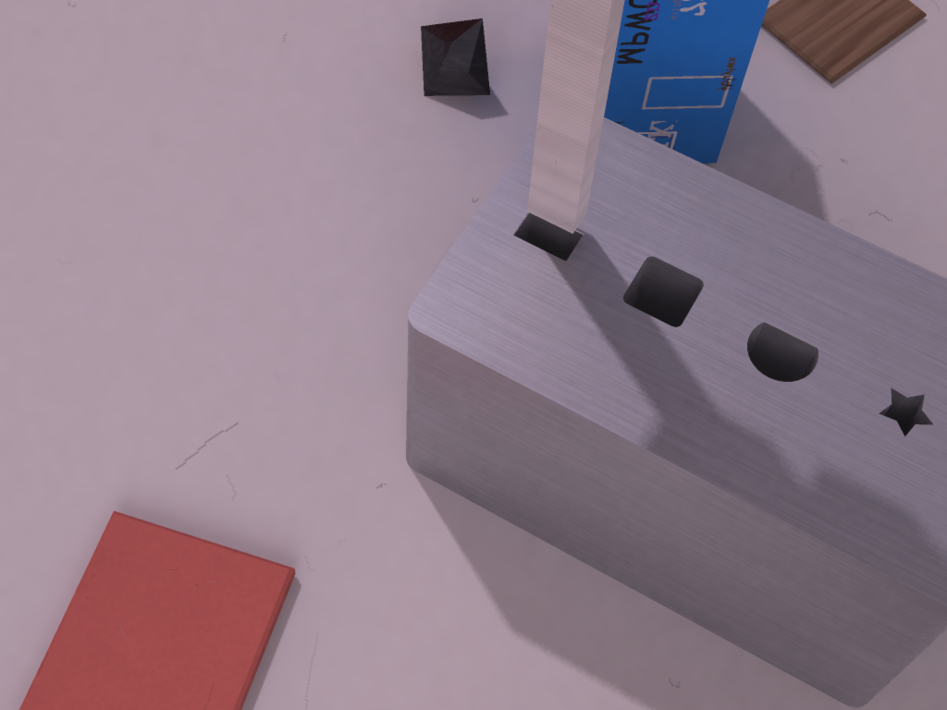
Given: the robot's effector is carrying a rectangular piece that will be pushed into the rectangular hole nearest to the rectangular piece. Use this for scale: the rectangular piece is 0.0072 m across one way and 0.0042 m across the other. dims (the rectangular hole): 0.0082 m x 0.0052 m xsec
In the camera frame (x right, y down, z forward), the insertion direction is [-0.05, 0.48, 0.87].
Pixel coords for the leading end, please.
(557, 211)

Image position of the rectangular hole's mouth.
(548, 234)

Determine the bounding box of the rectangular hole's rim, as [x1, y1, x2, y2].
[514, 208, 583, 260]

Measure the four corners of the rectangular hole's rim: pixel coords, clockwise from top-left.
(531, 208), (583, 234), (565, 260), (514, 234)

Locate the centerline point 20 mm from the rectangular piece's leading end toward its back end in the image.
(569, 123)

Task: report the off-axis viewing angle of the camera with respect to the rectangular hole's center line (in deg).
34

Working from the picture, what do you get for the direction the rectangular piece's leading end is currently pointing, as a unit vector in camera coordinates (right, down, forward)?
[-0.03, 0.47, 0.88]

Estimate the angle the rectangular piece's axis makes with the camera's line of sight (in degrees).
34

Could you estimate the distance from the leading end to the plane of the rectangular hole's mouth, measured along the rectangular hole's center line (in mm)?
3.1

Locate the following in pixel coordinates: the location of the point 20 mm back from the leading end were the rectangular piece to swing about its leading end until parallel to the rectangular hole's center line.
(572, 121)

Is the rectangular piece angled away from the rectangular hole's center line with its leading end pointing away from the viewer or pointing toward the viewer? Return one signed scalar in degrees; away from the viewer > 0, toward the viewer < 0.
1

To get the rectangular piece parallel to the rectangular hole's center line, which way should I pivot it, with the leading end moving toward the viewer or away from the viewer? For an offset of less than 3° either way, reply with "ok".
ok

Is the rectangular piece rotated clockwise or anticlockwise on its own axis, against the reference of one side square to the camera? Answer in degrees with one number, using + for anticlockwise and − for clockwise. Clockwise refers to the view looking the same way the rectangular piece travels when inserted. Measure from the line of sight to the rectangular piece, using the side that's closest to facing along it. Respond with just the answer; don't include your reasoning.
-21

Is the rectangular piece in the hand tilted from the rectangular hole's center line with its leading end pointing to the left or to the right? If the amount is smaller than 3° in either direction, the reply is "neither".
neither

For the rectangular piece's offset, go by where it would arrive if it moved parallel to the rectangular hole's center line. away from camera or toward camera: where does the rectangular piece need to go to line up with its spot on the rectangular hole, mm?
toward camera, 1.9 mm

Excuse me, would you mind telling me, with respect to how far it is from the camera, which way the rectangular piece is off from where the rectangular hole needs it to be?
Too far from the camera
